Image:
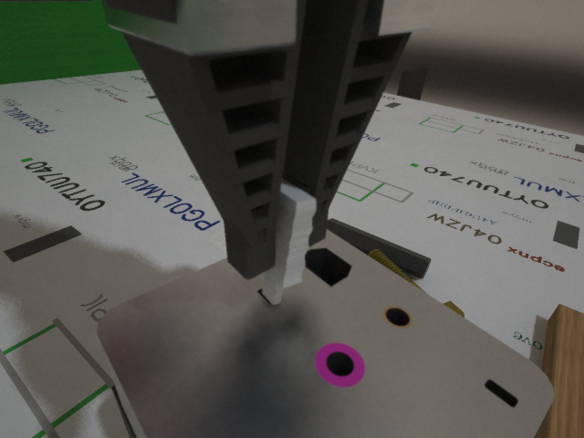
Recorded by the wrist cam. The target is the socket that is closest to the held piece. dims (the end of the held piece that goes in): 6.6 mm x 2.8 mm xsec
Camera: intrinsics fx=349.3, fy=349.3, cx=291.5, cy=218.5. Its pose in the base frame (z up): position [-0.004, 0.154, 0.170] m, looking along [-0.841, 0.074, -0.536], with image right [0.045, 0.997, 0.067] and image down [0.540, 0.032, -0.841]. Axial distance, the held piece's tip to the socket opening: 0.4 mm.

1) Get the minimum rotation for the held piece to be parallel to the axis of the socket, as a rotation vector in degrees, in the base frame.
[5, 6, 0]
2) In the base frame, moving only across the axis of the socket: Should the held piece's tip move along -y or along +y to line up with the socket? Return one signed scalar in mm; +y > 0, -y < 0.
-0.9
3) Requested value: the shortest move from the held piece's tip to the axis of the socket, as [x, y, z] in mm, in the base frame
[-1.3, -0.9, 0.0]
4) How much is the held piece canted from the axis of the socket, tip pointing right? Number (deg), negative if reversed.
-5
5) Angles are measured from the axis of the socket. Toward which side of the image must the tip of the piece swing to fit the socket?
Right
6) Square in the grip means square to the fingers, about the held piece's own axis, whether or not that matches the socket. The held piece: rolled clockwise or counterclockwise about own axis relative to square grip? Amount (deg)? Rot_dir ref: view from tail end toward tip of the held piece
clockwise, 5 deg
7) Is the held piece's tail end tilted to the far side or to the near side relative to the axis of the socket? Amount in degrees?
far side, 6 deg
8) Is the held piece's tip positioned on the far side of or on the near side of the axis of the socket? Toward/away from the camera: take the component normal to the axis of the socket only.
near side
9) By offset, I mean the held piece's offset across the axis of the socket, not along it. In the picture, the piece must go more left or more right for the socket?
More left
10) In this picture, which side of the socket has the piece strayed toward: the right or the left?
It has strayed toward the right.
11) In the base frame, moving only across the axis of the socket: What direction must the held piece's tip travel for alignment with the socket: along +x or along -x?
-x
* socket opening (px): [267, 295]
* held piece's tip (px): [271, 297]
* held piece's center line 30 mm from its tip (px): [285, 206]
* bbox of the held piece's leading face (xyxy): [261, 289, 281, 305]
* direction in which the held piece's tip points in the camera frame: [-0.15, 0.88, 0.44]
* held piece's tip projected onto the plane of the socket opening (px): [271, 298]
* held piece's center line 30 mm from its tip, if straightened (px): [275, 211]
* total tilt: 7 deg
